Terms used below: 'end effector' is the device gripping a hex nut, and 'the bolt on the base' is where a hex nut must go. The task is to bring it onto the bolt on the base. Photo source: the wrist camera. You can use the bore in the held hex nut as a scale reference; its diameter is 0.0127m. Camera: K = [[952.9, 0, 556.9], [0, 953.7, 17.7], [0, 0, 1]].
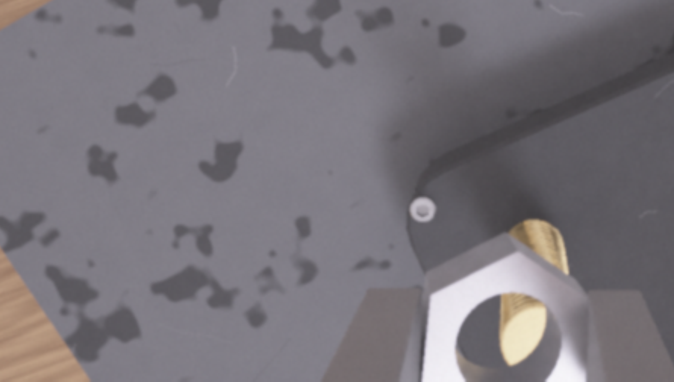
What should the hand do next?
Swing the hex nut's back end 9° left and 5° away from the camera, pivoting on its leading end. Move the hex nut 6 mm right and 13 mm away from the camera. Then guide it straight on.
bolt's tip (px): (538, 343)
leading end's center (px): (496, 318)
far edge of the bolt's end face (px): (539, 379)
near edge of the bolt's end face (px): (538, 306)
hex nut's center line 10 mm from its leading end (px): (508, 345)
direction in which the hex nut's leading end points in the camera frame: [-0.20, -0.01, 0.98]
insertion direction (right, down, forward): [-0.05, -0.10, 0.99]
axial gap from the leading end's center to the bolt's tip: 21 mm
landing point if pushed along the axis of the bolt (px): (499, 259)
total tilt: 11°
